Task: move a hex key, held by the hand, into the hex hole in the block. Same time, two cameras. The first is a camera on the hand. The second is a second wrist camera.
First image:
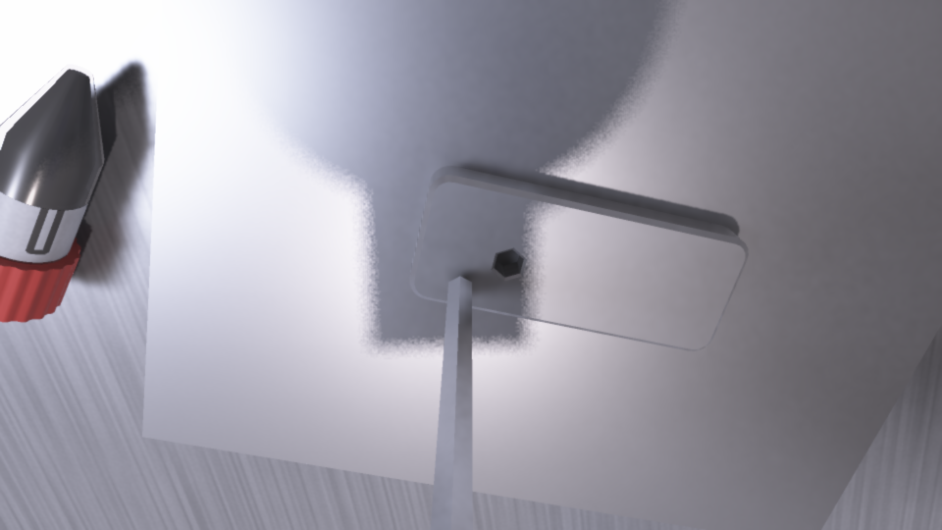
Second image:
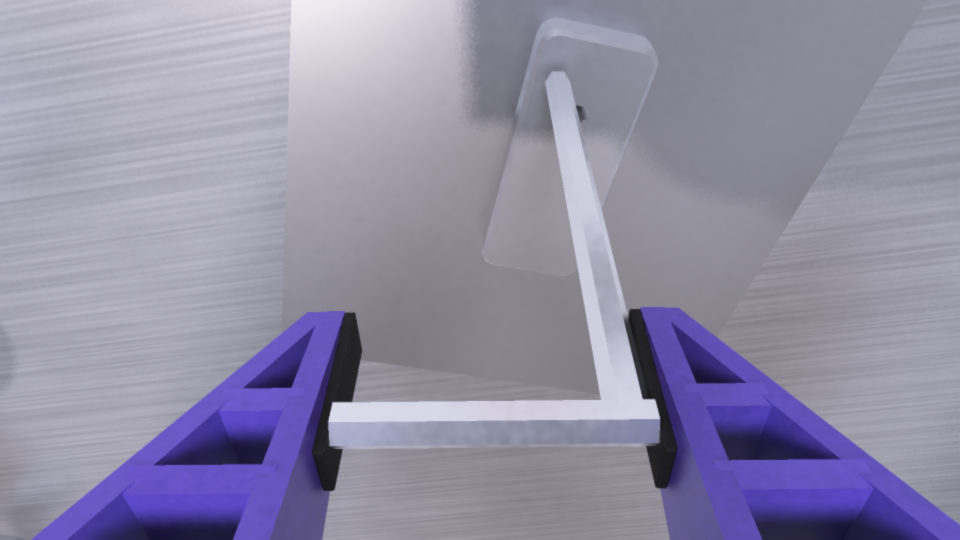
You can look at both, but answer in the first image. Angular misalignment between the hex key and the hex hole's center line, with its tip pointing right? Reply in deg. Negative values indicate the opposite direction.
1
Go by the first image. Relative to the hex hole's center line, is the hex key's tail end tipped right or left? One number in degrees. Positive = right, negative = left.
-1
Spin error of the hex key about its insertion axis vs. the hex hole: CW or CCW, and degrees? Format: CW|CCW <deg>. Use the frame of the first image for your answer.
CCW 13
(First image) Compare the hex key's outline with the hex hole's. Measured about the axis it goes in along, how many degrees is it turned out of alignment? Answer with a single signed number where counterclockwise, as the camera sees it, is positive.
+13 degrees
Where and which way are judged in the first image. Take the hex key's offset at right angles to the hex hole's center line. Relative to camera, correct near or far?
Near
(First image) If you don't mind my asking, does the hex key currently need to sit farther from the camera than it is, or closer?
closer
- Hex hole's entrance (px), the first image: x=509, y=264
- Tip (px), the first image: x=460, y=287
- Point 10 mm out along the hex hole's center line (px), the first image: x=514, y=291
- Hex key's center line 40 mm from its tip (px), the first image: x=454, y=449
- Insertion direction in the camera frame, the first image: [-0.02, -0.40, 0.92]
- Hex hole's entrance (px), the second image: x=571, y=117
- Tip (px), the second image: x=557, y=81
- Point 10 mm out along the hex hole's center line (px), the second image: x=577, y=144
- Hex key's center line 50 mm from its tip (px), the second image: x=593, y=250
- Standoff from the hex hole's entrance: 1.8 mm
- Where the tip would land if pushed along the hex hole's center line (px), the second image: x=556, y=77
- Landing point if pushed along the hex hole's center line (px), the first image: x=460, y=283
